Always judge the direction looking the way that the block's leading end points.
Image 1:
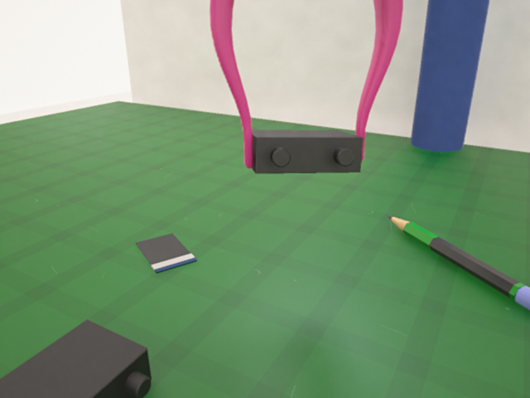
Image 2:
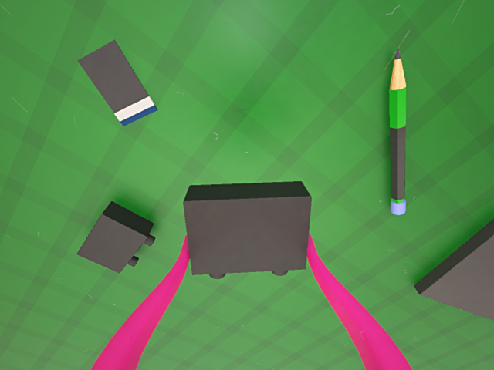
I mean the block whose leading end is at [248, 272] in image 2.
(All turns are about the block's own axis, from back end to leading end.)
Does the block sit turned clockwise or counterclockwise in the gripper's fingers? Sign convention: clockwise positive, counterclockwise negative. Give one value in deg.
-3

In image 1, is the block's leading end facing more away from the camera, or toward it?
Toward
